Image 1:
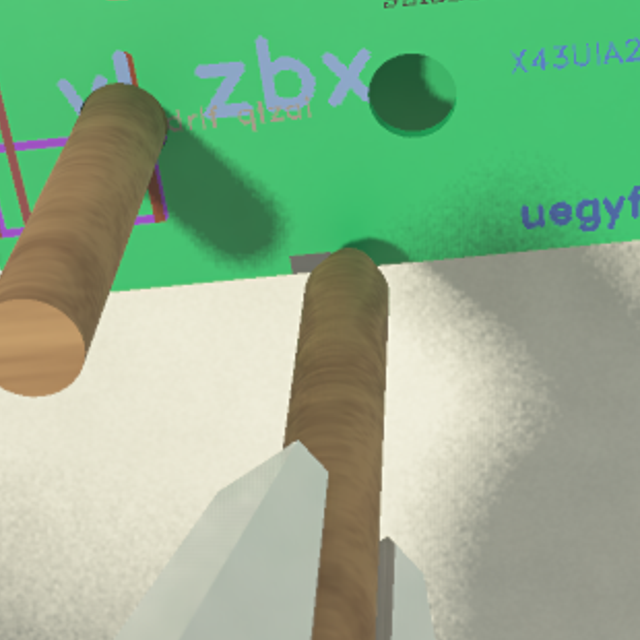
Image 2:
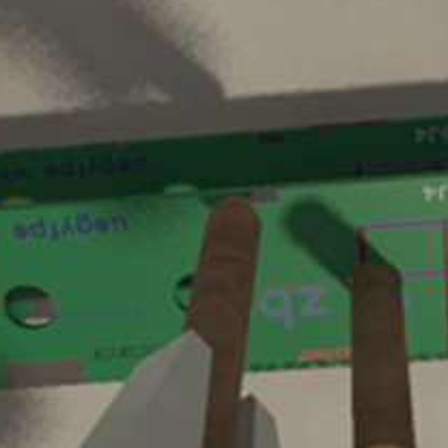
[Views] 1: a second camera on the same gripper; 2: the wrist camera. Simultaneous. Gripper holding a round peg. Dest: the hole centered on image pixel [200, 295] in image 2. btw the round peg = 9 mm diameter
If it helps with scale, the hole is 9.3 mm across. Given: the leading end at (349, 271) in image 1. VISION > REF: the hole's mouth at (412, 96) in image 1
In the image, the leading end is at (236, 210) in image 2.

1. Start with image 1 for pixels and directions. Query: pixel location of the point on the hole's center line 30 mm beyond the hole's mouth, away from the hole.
(410, 213)

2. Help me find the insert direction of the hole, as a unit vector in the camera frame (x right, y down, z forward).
[-0.03, -0.49, 0.87]

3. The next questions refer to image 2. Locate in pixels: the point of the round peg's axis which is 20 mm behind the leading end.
(225, 273)

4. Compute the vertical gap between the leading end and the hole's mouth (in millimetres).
3.6

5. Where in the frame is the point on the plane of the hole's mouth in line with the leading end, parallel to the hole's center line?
(237, 200)

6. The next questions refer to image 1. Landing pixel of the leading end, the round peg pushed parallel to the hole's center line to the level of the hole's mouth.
(350, 256)

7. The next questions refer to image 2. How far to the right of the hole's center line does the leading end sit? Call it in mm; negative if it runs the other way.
3.3

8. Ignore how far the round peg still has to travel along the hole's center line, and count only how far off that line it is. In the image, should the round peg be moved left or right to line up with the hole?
Left

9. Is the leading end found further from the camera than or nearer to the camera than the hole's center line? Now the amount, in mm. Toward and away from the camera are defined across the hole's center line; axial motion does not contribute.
19.6 mm nearer

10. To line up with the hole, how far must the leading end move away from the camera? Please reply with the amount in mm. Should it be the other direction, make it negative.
19.6

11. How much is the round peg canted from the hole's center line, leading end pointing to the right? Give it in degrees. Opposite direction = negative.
0

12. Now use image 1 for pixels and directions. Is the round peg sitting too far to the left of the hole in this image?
Yes
